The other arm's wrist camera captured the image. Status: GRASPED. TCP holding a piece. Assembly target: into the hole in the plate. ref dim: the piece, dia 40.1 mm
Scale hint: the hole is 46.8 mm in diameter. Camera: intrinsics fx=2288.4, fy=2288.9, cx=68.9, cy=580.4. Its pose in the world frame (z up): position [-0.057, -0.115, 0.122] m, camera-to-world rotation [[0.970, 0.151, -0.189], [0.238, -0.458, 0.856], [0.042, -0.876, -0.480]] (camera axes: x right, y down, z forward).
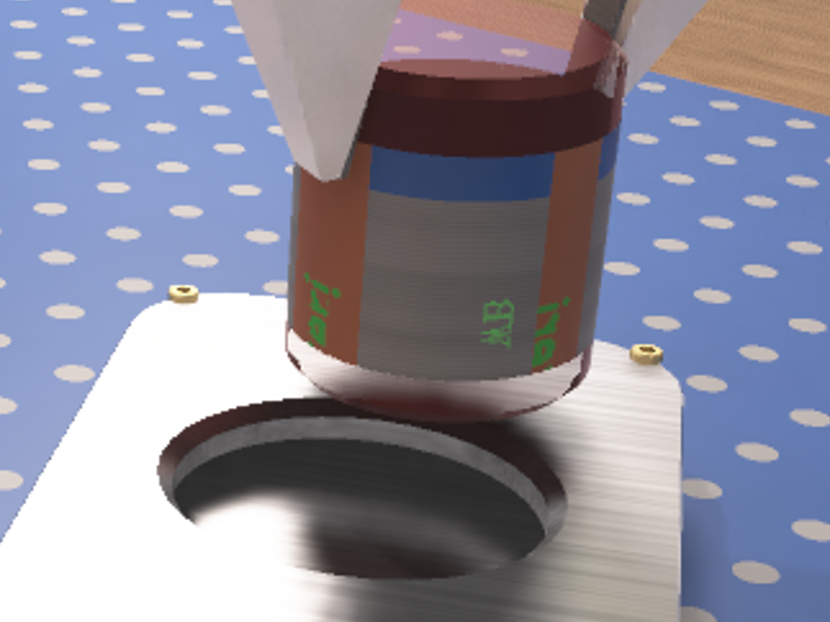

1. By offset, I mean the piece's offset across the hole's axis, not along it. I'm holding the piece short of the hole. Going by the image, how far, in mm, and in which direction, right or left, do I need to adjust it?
7.5 mm, left

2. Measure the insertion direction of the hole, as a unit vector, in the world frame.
[0.00, 0.00, -1.00]

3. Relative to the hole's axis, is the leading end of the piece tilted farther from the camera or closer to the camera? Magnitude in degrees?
farther, 1.0°

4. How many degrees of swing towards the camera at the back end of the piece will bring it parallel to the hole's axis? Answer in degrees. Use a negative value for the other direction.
-1.0

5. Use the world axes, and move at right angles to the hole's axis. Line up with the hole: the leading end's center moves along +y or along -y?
-y

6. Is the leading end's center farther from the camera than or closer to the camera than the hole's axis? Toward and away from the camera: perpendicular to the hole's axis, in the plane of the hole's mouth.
farther

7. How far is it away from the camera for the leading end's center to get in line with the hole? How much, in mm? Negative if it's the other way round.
-27.1

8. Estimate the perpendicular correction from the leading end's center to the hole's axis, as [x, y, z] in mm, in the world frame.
[-5.8, -27.5, 0.0]

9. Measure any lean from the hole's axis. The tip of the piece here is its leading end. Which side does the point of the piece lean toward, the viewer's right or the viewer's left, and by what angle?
The viewer's right, 2.1°

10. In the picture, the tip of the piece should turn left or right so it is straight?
left
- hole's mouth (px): x=361, y=481
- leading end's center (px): x=435, y=364
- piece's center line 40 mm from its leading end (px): x=461, y=68
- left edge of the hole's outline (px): x=174, y=460
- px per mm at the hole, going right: 8.1
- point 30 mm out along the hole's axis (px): x=387, y=253
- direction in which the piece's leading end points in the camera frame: [0.00, 0.87, 0.49]
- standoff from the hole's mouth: 5.3 mm
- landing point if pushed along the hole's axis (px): x=430, y=401
